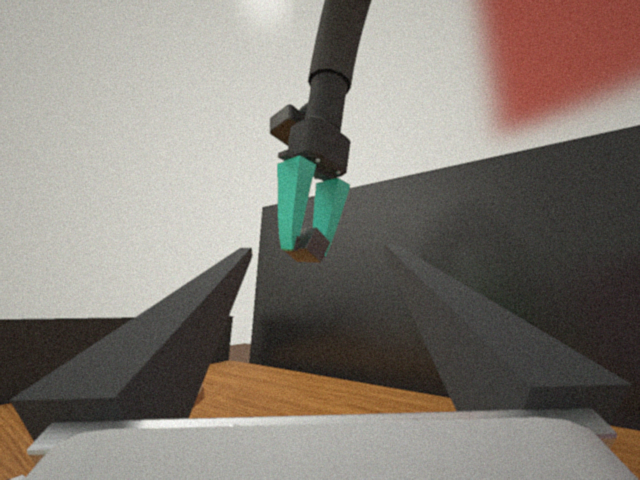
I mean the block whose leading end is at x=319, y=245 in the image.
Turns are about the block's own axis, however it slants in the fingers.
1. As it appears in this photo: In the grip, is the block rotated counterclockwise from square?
no

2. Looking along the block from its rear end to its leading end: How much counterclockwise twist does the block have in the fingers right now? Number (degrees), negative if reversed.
25

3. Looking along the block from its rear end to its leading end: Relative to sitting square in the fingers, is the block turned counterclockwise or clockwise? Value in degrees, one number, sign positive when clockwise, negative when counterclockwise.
-25

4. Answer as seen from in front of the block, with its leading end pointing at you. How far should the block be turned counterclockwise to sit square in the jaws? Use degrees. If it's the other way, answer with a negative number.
25
